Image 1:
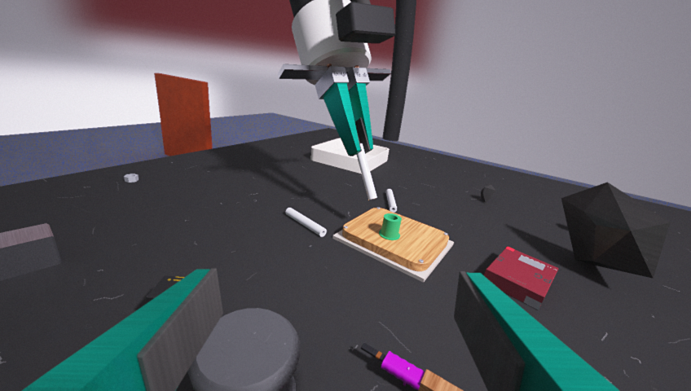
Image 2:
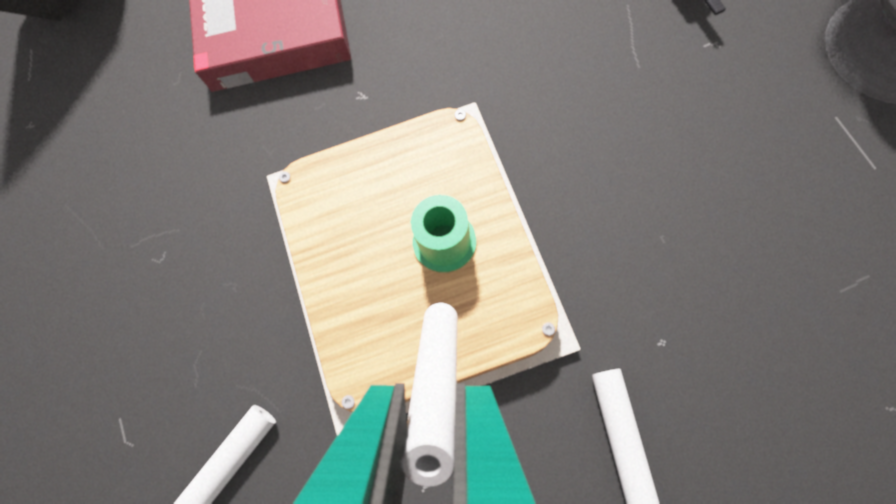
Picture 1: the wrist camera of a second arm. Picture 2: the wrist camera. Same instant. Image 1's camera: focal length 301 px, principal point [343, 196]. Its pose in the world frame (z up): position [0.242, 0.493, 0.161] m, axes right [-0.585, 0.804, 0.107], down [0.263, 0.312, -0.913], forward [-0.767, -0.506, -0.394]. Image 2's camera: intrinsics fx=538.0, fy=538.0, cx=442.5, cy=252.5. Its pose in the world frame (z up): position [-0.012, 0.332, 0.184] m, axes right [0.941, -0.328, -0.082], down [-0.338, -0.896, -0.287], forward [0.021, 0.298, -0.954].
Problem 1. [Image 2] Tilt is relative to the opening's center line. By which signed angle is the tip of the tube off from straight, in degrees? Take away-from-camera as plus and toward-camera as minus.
+33°
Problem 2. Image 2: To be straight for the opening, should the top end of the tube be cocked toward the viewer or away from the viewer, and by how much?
Away from the viewer, 33°
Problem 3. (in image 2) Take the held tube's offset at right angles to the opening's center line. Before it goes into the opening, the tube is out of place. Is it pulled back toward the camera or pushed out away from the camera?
Pulled back
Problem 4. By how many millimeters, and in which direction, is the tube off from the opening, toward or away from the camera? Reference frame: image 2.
29.6 mm toward the camera
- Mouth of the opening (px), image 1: [392, 217]
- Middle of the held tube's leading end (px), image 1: [372, 198]
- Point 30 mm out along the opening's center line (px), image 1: [398, 189]
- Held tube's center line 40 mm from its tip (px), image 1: [362, 162]
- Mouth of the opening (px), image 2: [439, 221]
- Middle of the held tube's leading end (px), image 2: [440, 318]
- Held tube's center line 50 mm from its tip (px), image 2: [430, 433]
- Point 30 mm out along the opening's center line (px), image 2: [428, 179]
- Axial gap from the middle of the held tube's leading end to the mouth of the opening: 7.2 mm
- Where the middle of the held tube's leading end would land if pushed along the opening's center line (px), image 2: [443, 323]
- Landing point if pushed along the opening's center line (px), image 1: [371, 204]
